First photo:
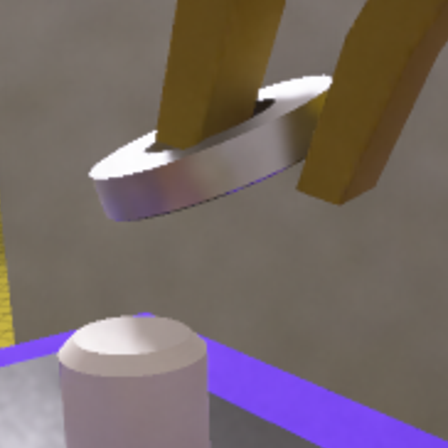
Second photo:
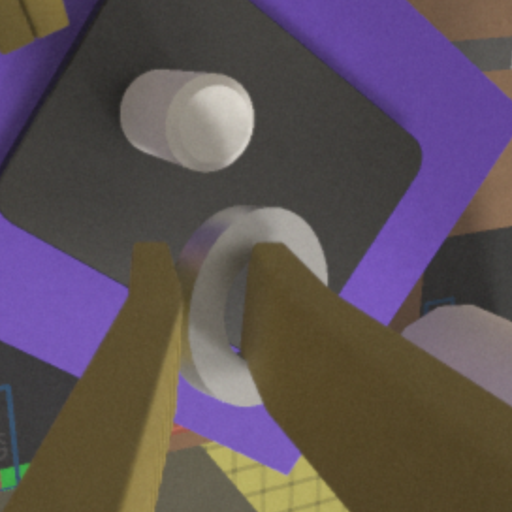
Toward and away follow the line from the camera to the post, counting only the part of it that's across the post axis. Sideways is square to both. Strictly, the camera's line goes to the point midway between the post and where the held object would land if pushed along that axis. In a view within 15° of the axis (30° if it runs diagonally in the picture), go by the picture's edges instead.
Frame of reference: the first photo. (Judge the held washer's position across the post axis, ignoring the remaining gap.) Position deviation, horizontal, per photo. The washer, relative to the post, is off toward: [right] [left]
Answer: Right

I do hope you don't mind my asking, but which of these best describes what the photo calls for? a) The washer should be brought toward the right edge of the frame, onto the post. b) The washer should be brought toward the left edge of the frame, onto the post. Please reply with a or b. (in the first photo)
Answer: b

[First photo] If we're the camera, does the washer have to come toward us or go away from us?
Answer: toward us

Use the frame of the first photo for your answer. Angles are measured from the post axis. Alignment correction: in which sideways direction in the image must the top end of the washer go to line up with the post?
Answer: Right
